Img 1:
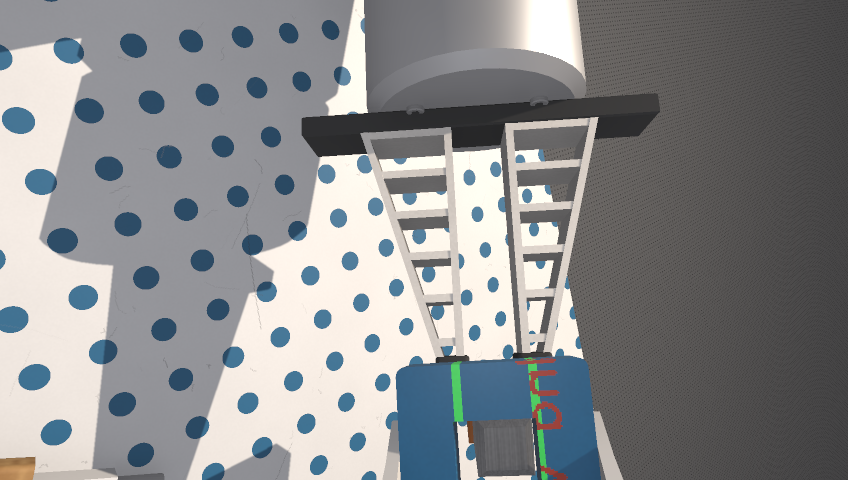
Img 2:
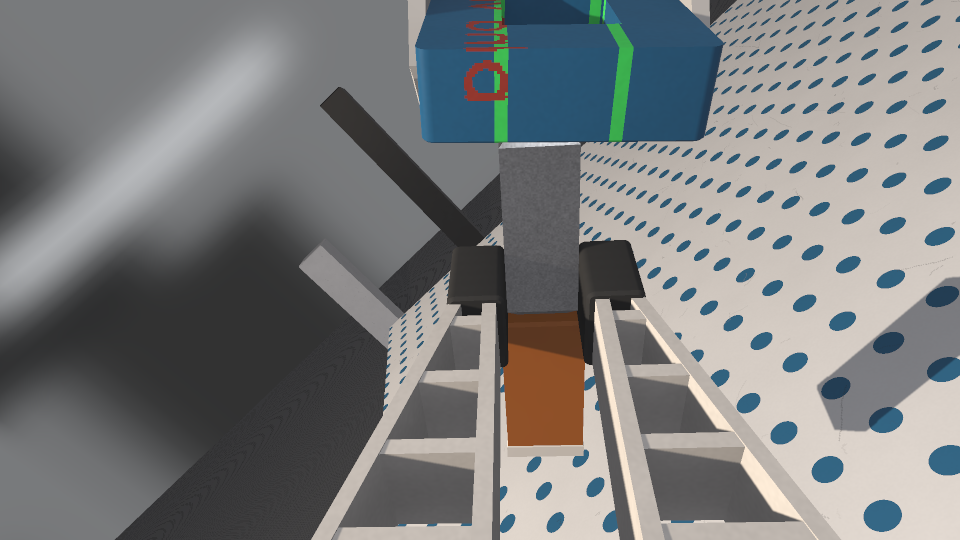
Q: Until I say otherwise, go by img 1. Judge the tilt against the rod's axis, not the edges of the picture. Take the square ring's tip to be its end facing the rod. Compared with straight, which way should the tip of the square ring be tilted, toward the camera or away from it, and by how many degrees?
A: Toward the camera, 4°
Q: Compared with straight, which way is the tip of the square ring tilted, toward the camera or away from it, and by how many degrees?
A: Away from the camera, 4°
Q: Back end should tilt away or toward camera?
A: away
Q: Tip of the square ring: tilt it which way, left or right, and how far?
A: 2° to the left
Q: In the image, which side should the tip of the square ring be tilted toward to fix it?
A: Left
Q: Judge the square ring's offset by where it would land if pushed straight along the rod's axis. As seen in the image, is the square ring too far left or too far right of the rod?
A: Too far left
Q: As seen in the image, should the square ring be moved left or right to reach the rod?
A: Right
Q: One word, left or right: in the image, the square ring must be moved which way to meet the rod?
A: right
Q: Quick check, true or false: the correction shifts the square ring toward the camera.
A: False
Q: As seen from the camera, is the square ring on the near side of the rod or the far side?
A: near
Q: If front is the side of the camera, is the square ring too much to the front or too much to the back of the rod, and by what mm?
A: Too much to the front, 1.5 mm.
